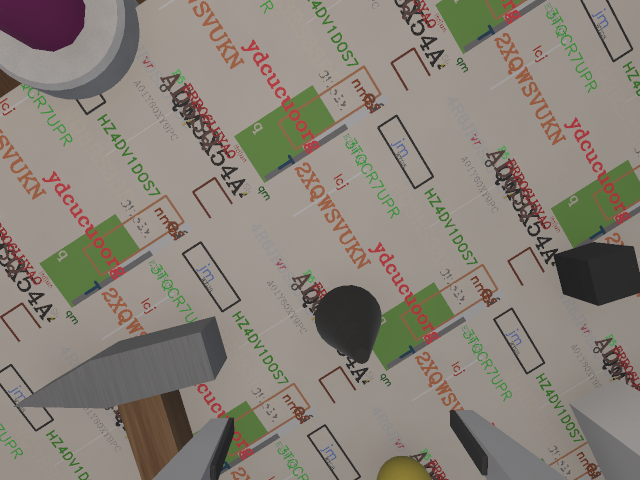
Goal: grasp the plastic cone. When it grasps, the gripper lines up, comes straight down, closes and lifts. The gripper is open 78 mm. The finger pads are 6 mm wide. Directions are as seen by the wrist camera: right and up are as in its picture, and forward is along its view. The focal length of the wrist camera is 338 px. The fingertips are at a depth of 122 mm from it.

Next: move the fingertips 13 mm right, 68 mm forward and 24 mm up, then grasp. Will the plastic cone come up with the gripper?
No
